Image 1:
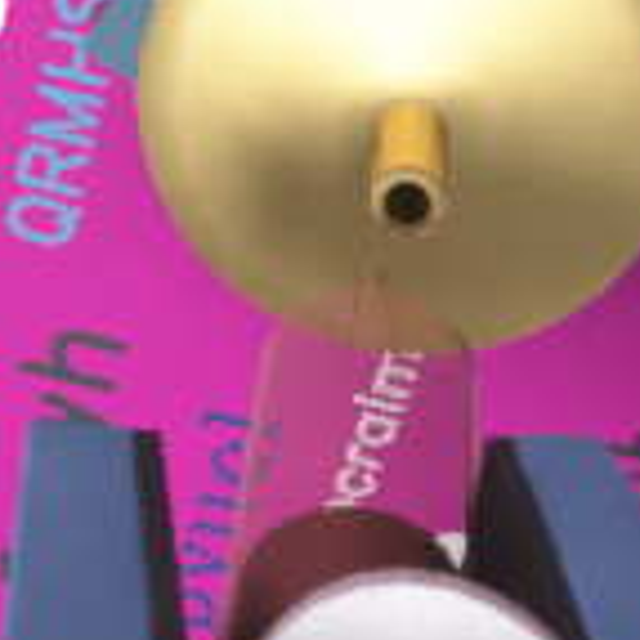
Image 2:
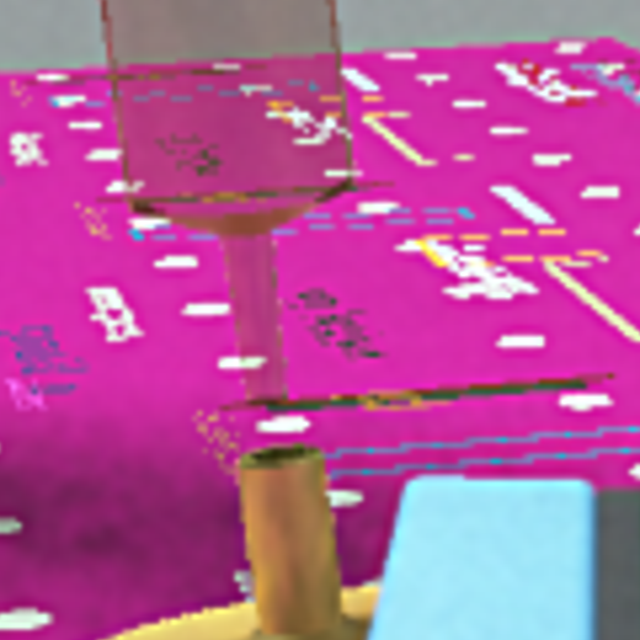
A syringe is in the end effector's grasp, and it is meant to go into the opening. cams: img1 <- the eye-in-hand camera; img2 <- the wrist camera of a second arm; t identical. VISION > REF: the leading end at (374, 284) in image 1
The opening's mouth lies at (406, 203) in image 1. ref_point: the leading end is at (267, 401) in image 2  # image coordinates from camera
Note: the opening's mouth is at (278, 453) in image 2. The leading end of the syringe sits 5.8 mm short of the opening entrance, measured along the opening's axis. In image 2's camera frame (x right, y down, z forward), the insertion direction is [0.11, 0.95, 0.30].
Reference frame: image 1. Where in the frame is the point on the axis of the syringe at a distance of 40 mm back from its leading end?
(354, 548)

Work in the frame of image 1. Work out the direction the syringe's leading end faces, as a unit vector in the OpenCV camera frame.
[0.20, -0.59, 0.78]

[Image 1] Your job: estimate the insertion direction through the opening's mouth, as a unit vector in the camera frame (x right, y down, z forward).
[0.22, -0.59, 0.78]

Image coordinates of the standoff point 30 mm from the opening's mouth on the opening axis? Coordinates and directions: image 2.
(228, 93)

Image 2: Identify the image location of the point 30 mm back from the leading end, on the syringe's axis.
(221, 27)

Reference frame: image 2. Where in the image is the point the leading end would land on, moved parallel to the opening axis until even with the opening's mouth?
(277, 470)

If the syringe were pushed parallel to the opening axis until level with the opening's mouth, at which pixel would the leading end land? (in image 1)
(377, 254)

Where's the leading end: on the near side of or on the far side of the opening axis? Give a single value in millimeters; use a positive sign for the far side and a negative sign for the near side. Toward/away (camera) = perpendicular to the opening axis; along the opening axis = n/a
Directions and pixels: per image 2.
-6.1

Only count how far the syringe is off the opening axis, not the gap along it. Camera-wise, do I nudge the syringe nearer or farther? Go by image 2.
farther

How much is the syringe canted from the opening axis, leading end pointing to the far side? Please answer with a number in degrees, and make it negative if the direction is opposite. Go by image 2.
0
